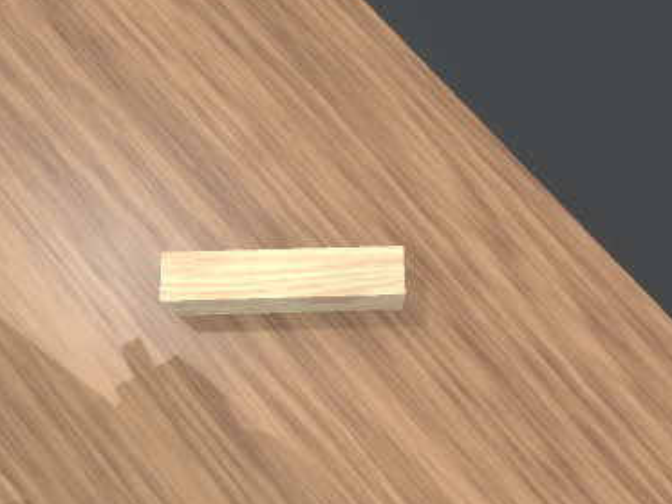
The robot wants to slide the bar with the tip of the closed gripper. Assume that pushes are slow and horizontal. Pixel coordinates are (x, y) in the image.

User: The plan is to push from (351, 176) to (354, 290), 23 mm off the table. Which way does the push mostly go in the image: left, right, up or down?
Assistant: down

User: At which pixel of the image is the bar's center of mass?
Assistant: (286, 281)

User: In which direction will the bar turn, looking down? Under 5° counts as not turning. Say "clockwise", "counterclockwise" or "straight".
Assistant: clockwise
